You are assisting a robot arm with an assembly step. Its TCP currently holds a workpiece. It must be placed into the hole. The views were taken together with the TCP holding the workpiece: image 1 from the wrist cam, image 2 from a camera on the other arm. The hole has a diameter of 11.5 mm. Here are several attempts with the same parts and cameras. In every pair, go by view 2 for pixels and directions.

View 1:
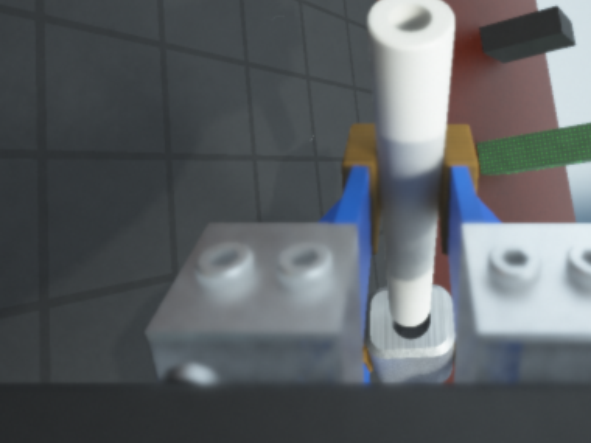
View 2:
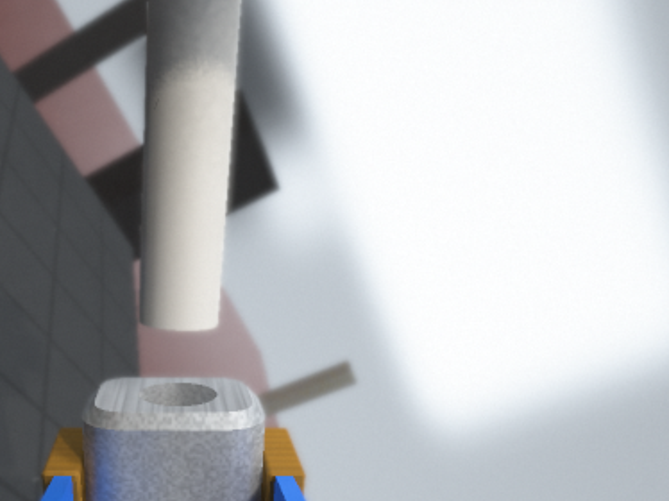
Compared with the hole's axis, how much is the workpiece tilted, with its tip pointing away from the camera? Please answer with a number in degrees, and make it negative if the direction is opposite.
0
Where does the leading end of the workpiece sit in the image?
(178, 322)
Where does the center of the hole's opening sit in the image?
(177, 393)
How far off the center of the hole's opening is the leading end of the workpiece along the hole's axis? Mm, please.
10.5 mm

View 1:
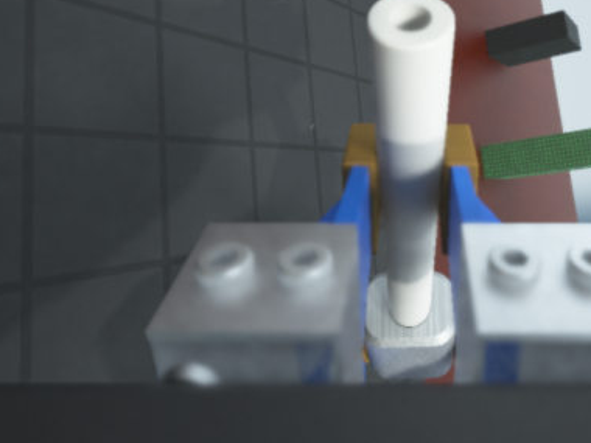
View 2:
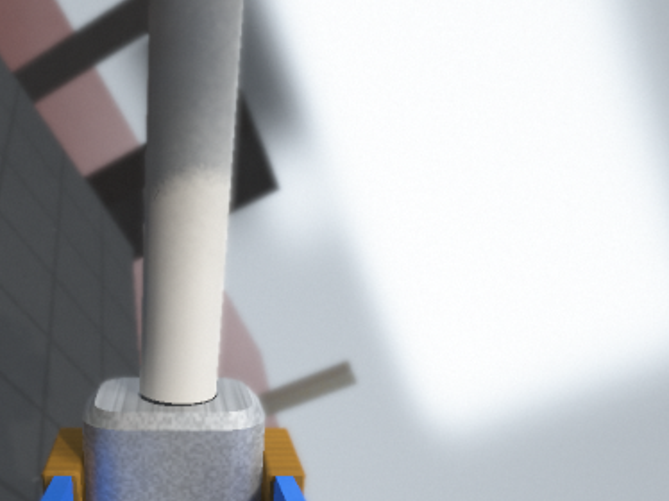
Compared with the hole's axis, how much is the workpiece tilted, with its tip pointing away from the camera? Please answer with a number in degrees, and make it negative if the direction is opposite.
0
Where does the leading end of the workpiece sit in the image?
(177, 391)
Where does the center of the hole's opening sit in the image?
(177, 393)
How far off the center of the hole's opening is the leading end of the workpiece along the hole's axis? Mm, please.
0.4 mm

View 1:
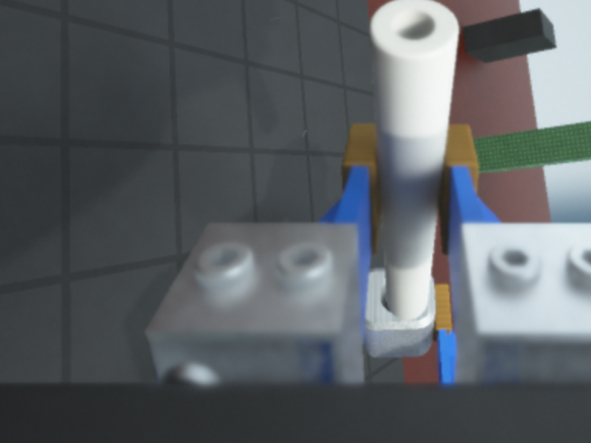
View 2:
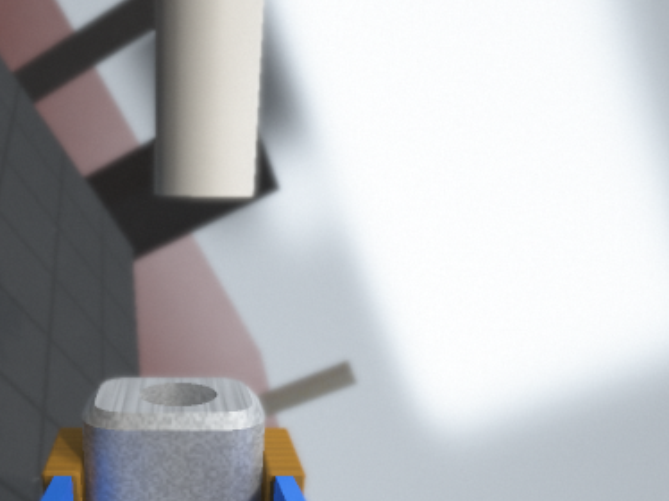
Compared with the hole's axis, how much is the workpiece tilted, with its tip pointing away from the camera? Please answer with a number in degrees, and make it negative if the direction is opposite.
1
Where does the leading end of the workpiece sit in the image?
(203, 195)
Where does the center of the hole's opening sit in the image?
(177, 393)
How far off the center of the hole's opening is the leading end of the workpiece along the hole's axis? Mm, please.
27.2 mm
